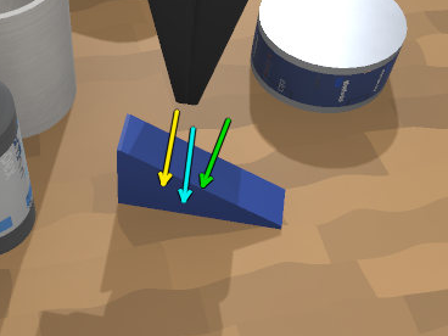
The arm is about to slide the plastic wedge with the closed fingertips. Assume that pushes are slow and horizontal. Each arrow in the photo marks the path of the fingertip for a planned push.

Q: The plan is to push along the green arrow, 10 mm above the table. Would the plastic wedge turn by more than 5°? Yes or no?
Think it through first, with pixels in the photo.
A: The push goes from (228, 120) to (202, 185).
In the photo, it goes mostly down.
The center of mass is at (179, 177). Projected to the push's height, it's at (179, 183).
The push's line passes right of the center of mass.
Pushing down, right of the center of mass, turns it clockwise.
Answer: Yes
